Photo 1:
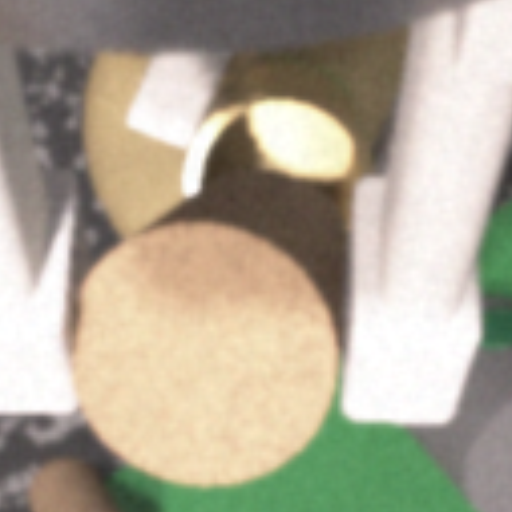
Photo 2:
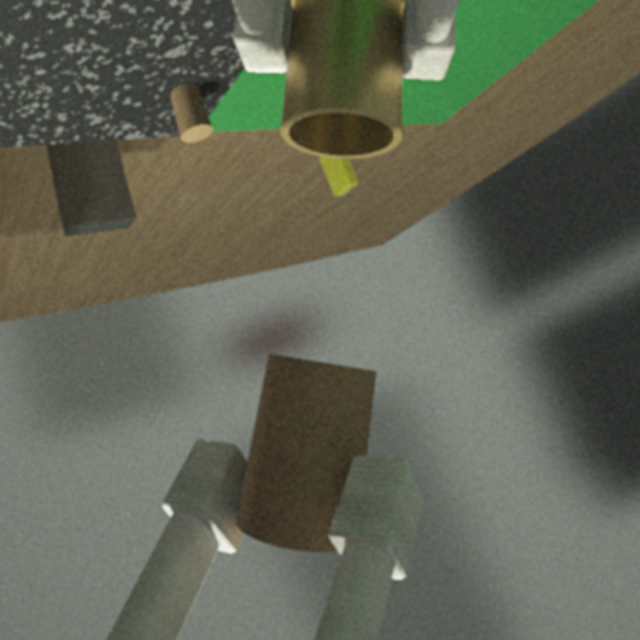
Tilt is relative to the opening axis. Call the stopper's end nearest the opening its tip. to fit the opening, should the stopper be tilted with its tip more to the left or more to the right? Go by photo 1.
left
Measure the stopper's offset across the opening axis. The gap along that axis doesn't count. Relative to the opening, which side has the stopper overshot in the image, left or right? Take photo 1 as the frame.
Left
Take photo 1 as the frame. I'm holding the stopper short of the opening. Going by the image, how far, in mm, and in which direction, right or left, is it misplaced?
2 mm, left
